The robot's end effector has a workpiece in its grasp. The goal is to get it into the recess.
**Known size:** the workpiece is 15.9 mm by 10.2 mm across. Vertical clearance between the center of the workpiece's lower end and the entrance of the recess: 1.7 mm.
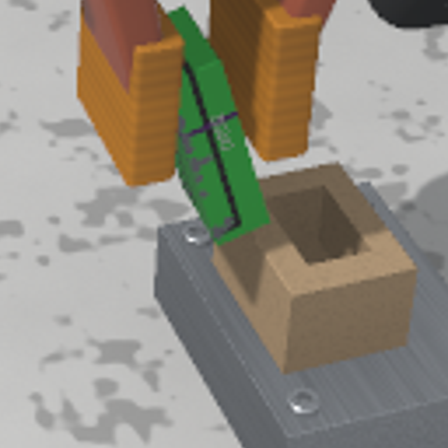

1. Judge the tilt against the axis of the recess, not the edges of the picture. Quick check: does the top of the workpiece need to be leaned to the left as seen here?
No.
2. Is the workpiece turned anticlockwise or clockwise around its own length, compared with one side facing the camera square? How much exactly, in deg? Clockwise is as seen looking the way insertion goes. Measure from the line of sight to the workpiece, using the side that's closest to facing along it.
anticlockwise, 10 degrees
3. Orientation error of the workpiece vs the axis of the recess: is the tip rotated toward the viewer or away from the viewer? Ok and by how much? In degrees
away, 10 degrees
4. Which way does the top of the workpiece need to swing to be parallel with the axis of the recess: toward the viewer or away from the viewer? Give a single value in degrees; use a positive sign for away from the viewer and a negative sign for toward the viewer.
10
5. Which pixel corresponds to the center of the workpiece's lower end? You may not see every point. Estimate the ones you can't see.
[226, 205]
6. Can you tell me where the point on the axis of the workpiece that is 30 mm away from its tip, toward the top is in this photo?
[187, 85]
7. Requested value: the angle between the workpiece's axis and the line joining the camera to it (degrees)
43 degrees
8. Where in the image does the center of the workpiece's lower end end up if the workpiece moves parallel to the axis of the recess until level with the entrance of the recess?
[225, 213]
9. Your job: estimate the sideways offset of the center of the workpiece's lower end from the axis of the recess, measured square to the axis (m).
0.0157 m
